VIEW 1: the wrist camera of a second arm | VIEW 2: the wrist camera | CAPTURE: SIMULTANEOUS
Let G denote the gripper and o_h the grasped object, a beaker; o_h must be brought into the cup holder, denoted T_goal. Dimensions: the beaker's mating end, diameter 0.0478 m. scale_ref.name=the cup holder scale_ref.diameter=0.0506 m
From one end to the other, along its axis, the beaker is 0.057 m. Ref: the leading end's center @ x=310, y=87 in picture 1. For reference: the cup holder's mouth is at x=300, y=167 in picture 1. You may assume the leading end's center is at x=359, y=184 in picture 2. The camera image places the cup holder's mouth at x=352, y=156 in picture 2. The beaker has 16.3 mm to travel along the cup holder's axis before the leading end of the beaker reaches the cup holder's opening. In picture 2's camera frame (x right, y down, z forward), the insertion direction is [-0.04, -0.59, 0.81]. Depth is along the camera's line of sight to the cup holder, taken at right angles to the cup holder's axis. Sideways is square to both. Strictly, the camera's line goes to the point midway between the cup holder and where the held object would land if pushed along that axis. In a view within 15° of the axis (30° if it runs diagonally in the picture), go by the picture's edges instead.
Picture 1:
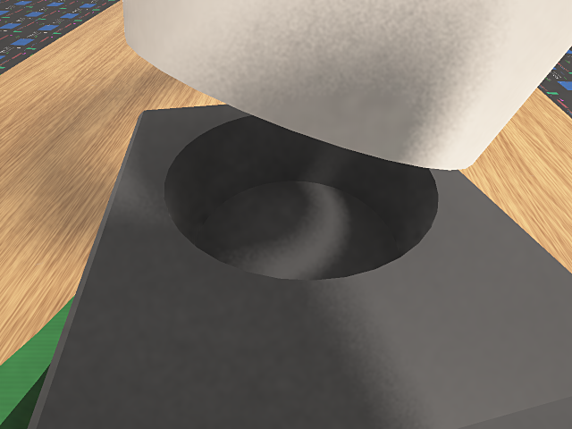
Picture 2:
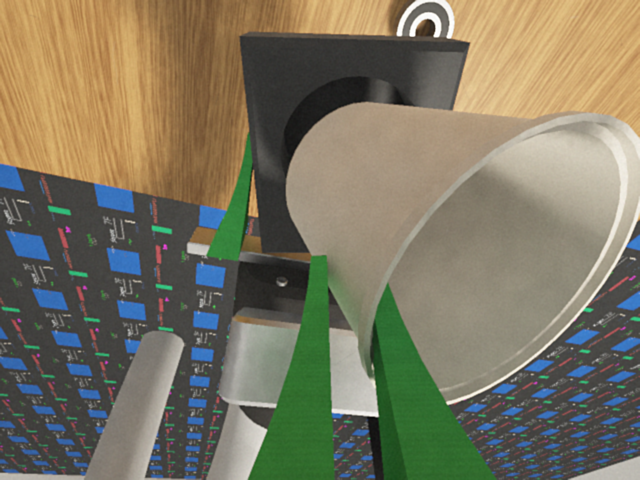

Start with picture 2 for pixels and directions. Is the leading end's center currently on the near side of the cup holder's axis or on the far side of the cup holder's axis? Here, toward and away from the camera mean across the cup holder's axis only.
far side
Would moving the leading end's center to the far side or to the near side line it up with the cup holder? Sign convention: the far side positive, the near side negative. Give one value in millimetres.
-2.7
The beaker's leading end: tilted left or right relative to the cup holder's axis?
left
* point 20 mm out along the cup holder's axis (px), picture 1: x=306, y=53
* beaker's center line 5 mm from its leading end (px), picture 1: x=323, y=50
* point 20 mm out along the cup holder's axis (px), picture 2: x=361, y=181
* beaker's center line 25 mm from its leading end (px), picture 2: x=405, y=216
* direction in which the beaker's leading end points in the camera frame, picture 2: [-0.36, -0.47, 0.81]
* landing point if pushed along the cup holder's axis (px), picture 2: x=352, y=163
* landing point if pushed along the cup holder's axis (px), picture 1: x=304, y=176
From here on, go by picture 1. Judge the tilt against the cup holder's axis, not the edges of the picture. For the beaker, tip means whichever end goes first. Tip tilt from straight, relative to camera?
11.7° toward the camera.
